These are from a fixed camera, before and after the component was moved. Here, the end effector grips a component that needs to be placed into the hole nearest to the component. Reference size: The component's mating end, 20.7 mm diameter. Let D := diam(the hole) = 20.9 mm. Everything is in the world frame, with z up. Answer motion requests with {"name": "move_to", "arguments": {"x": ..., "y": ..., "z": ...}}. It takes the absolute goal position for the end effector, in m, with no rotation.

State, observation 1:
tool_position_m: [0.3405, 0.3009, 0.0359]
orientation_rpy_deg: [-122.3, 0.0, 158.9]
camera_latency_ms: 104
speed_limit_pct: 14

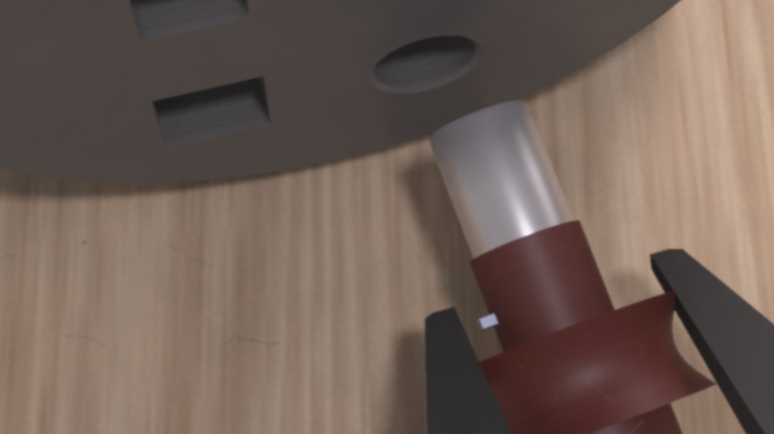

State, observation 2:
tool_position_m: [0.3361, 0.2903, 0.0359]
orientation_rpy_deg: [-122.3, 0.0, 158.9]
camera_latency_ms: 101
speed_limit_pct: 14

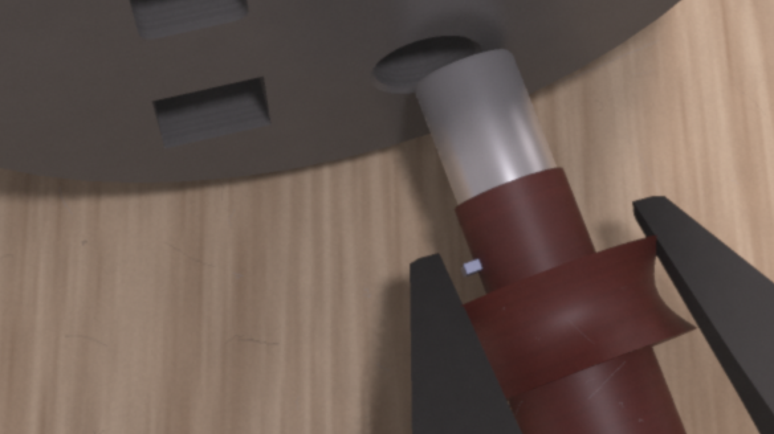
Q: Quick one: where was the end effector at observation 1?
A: [0.3405, 0.3009, 0.0359]
